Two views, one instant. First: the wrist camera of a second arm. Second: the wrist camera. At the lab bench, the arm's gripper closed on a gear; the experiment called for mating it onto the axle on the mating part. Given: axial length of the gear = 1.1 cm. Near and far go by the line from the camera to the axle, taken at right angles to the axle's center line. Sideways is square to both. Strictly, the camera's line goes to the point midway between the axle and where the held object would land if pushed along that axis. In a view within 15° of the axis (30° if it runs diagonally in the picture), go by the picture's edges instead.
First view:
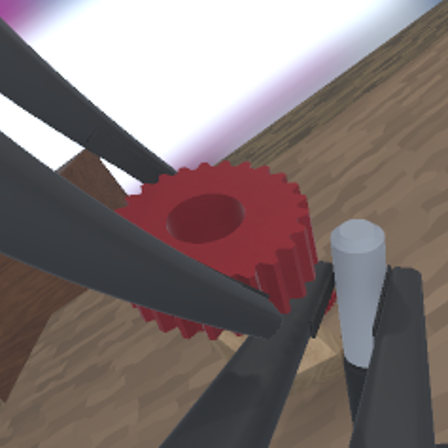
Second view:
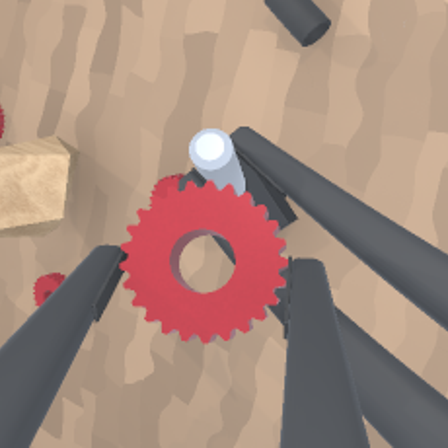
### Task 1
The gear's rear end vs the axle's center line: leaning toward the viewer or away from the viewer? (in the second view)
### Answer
toward
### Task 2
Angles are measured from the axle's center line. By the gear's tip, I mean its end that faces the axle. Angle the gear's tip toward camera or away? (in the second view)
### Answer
toward
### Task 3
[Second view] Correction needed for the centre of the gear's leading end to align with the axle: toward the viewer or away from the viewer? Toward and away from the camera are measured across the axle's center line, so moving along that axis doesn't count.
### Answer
away
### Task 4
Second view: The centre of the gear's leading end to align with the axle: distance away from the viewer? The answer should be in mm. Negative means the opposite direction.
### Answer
27
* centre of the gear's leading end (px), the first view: [219, 265]
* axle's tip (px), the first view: [356, 229]
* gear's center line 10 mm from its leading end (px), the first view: [206, 222]
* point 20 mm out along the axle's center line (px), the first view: [351, 146]
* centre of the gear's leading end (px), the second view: [209, 264]
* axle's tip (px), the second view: [209, 146]
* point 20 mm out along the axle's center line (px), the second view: [197, 118]
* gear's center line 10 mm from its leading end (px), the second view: [203, 261]
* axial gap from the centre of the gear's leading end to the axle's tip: 7 mm
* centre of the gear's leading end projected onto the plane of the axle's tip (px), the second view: [213, 267]
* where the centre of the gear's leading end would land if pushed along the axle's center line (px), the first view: [226, 292]
